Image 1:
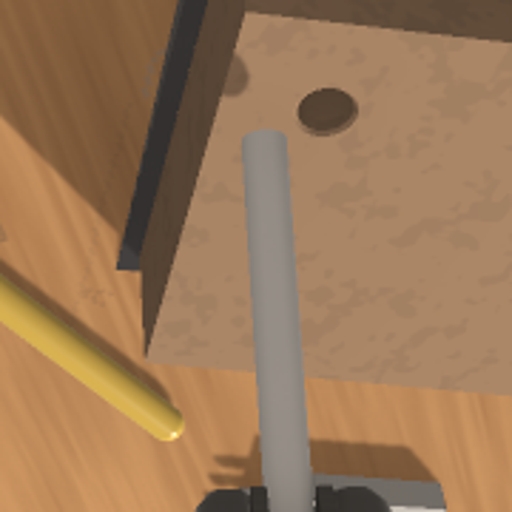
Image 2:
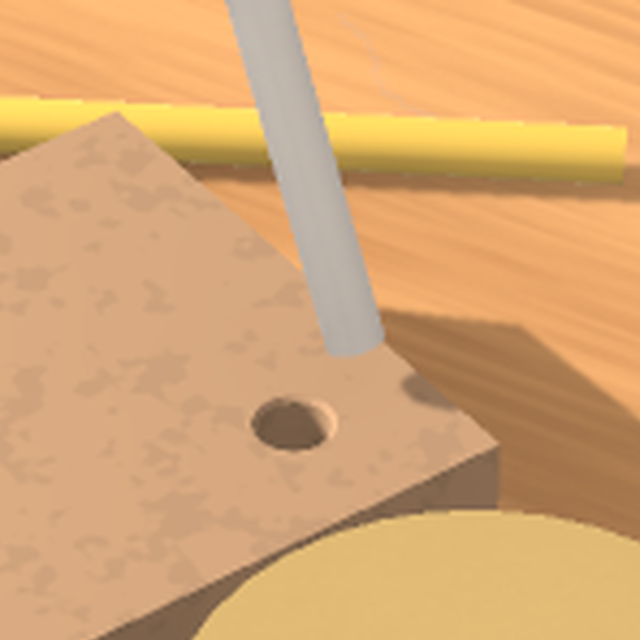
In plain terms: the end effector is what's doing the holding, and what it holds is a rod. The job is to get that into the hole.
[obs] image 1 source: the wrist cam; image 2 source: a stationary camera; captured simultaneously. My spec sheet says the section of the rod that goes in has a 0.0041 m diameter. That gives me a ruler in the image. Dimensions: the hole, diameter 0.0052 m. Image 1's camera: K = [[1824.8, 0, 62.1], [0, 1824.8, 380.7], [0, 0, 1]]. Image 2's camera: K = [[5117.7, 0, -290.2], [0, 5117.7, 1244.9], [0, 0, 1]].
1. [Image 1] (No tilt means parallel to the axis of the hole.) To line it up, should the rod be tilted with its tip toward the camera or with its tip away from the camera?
Tilt it 20° with its tip away from the camera.

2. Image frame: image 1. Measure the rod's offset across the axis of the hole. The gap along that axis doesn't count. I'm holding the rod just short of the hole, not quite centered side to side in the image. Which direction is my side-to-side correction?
Rightward.

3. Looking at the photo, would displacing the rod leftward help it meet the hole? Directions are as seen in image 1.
No
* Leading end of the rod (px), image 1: [263, 139]
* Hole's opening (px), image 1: [326, 112]
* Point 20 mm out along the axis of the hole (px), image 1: [350, 272]
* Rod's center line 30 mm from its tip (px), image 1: [285, 458]
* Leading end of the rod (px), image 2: [355, 342]
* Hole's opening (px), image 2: [294, 423]
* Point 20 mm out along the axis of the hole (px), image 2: [291, 188]
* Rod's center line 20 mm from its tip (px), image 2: [279, 78]
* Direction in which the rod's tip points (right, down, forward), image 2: [0.32, 0.80, 0.51]
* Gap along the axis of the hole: 3.5 mm
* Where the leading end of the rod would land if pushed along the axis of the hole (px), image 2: [355, 382]
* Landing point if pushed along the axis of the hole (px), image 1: [260, 113]

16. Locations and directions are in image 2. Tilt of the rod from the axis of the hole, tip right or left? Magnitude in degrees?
Right, 15 deg

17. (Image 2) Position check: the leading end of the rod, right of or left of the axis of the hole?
Right

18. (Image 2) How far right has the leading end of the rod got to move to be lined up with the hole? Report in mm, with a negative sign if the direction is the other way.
-4.2
